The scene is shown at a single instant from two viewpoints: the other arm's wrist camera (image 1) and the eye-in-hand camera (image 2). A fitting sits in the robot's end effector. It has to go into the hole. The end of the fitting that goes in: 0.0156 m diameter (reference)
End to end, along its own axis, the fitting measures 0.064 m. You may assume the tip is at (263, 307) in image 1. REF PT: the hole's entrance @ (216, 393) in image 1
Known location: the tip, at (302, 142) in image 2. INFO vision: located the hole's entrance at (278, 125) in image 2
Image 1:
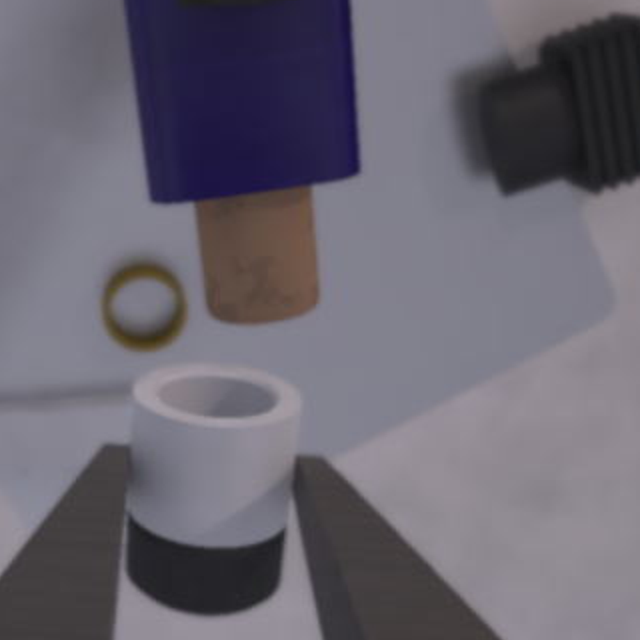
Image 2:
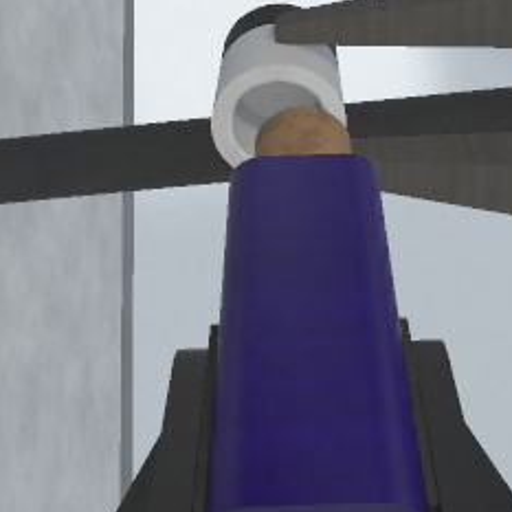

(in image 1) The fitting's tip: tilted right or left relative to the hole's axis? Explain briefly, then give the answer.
Tip at (263, 307)
30 mm back along its center line: (241, 85)
If it were straight, that would be at (284, 82)
The difference has a component of 42.8 px left
At about 7.91 px/mm, that's 42.8 / 7.91 = 5.4 mm
Its rear end leans asin(5.4 / 30) = 10° that way, so its tip points right
=> right

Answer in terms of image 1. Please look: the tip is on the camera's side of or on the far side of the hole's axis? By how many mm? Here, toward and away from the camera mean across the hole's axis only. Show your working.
Image 1: tip at (263, 307), hole at (216, 393)
Image 2: tip at (302, 142), hole at (278, 125)
Let g be the gap along the axis, d the offset away from image 1's camera, and s the offset to the right in image 1
s ≈ 5.5 mm
In image 1 it looks 12.4 mm out along the axis: 0.93 g + 0.37 d - 0.01 s = 12.4
In image 2 it looks 3.9 mm across the axis (right is positive): -1.0 d + 0.03 s = 3.9
Solving: g = 14.9 mm, d = -3.7 mm
=> 3.7 mm to the camera's side

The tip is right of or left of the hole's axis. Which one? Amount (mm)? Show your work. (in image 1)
Tip at (263, 307), hole at (216, 393)
Gap along the axis ≈ 14.9 mm
Pushed straight in, it lands at (253, 405)
Its miss has a component of 38.0 px right
Scale that way ≈ 6.92 px/mm
Offset = 38.0 / 6.92 = 5.5 mm
=> 5.5 mm right
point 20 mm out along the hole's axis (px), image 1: (227, 261)
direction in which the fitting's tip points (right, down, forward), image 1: [0.16, 0.92, 0.36]
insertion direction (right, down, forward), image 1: [-0.02, 0.92, 0.38]
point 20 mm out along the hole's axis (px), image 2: (277, 187)
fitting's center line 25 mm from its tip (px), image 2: (306, 262)
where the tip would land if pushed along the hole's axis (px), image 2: (300, 99)

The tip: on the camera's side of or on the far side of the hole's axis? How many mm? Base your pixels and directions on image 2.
5.3 mm to the camera's side

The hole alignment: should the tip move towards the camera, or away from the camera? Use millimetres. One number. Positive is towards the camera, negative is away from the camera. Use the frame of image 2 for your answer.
-5.3
